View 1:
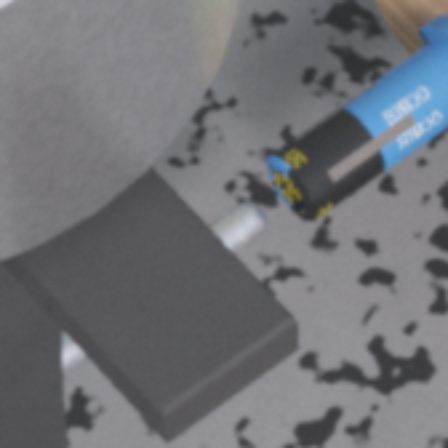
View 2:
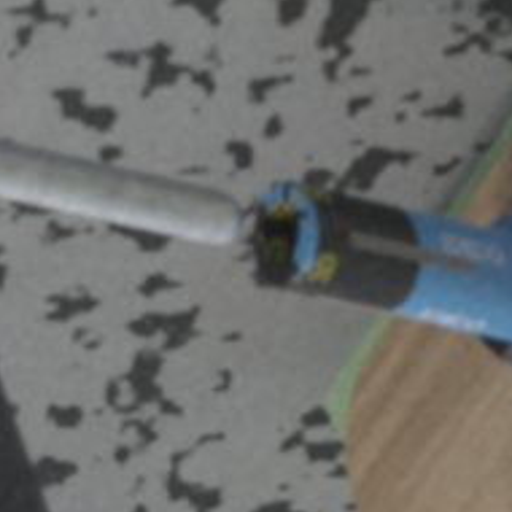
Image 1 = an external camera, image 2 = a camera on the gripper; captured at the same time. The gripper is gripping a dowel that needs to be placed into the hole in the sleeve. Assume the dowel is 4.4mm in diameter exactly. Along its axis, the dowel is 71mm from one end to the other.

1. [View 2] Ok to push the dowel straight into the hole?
Yes. It's lined up and straight, so slide it straight in.
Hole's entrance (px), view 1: (289,190)
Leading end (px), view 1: (261,211)
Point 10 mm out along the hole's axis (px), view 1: (218,240)
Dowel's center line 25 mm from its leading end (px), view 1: (83,338)
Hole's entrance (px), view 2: (280,233)
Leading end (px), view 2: (237,221)
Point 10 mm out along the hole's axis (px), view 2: (174,209)
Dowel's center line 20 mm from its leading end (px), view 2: (17,171)
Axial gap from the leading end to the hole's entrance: 0.40 cm
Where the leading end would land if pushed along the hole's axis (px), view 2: (279,231)
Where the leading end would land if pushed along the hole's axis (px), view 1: (289,191)
